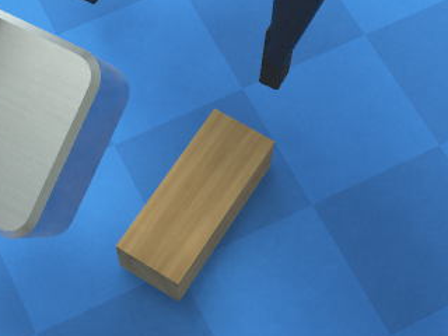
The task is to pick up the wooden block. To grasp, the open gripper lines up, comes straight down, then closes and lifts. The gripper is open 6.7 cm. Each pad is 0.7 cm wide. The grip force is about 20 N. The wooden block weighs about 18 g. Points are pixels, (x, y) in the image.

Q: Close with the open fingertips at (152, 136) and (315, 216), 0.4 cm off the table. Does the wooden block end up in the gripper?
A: Yes.
